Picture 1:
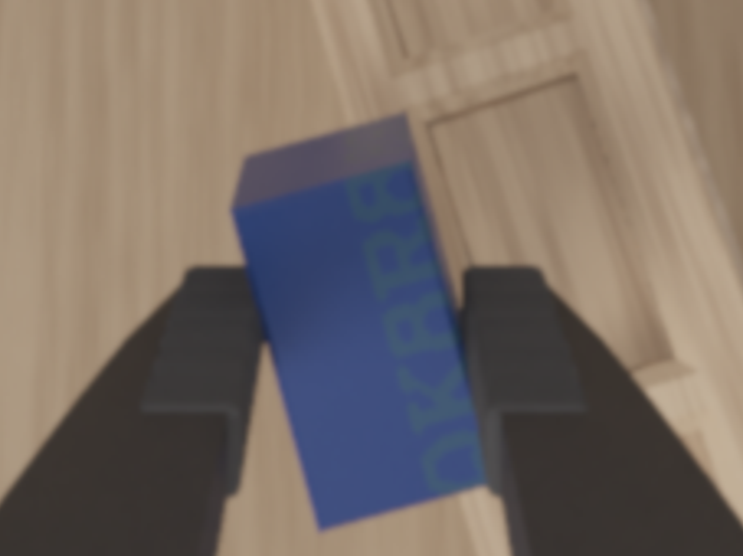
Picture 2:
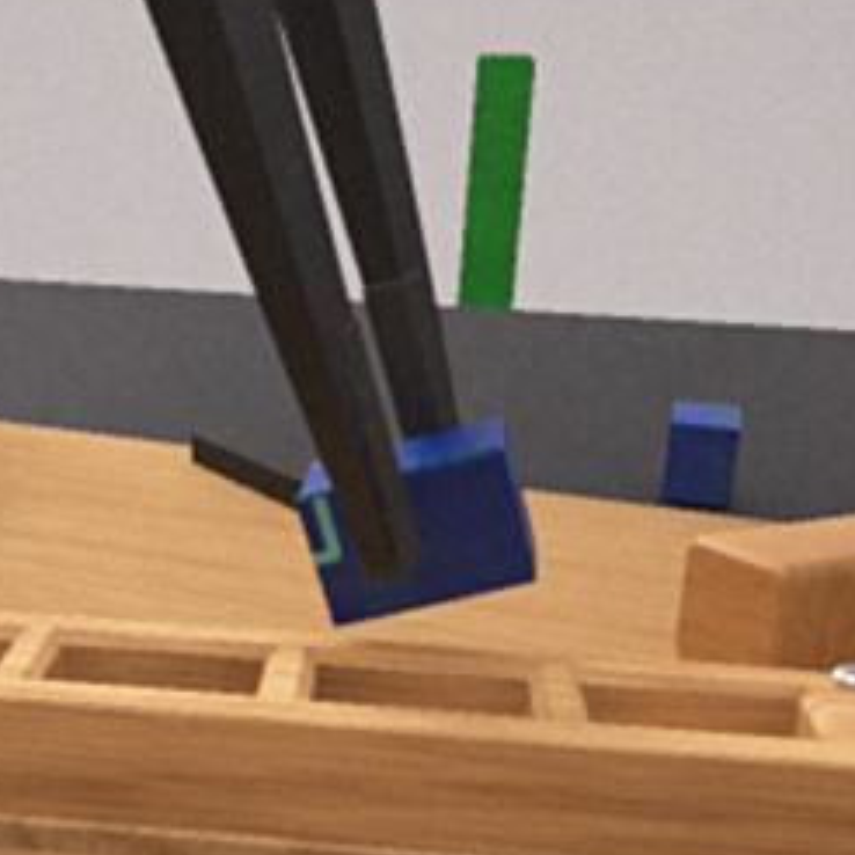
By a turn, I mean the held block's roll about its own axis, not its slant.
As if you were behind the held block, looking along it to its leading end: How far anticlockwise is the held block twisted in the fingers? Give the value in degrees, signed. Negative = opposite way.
15

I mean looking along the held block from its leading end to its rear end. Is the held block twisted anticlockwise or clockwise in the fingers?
Clockwise

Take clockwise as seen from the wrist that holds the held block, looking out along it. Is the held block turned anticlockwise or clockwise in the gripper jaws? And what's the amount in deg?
15° anticlockwise
